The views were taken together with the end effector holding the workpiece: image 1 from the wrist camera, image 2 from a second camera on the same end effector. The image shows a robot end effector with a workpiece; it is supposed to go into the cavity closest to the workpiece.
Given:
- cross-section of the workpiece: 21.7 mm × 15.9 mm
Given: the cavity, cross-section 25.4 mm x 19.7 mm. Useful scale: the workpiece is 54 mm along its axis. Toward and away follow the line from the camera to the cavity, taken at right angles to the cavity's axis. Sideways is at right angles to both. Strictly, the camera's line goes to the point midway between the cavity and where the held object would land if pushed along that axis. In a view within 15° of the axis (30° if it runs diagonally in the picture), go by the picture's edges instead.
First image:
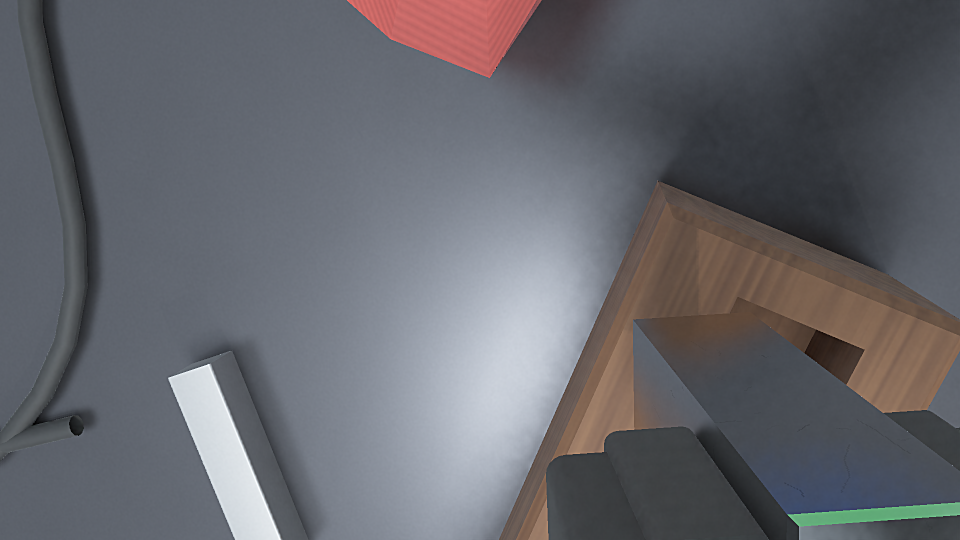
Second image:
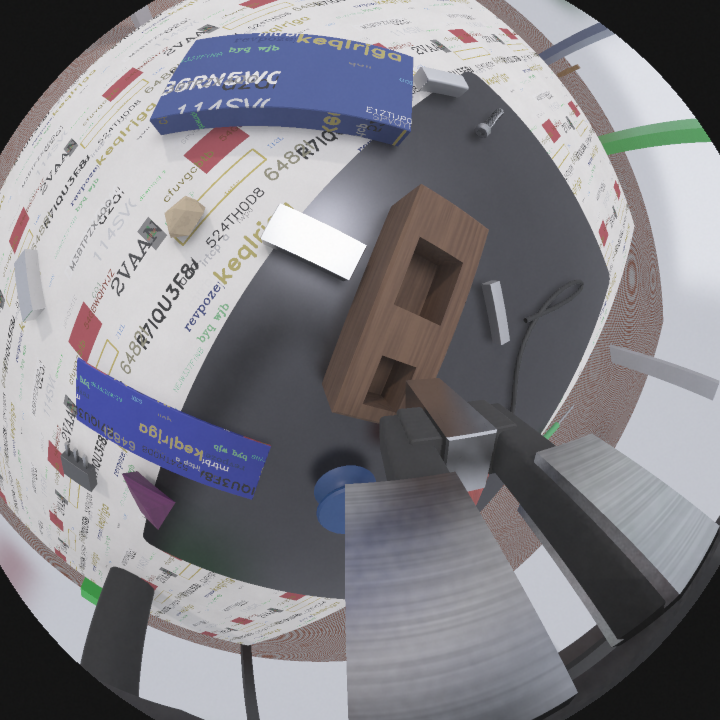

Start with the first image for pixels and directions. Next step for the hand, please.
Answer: Tilt the workpiece's tail end 10.6° to the left and 6.5° toward the viewer, pivoting on its tip. Twist it 24.5° clockwise, as seen from its tail end. Shift the workpiece 9.3 mm to the right and 8.5 mm away from the viewer. Then slide it straight in.
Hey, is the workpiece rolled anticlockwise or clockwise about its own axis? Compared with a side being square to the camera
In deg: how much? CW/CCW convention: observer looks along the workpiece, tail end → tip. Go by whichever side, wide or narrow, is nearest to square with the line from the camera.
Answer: Clockwise, 35.8°
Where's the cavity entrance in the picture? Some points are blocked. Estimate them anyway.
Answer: (762, 398)
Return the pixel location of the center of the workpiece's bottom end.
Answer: (690, 389)
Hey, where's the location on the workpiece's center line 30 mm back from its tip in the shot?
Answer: (772, 493)
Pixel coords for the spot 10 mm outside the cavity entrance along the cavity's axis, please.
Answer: (774, 421)
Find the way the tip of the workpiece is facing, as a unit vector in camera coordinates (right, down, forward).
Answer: [-0.04, -0.22, 0.98]
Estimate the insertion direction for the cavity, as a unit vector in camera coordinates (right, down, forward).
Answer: [0.17, -0.18, 0.97]
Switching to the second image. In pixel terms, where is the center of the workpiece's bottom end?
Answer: (421, 400)
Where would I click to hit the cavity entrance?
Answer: (390, 385)
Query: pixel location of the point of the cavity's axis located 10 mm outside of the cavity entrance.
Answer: (397, 393)
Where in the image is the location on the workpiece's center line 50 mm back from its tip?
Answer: (464, 460)
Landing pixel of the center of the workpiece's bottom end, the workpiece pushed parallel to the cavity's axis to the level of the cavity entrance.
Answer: (411, 391)
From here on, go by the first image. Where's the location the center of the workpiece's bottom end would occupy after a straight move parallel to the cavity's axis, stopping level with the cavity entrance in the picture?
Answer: (684, 365)
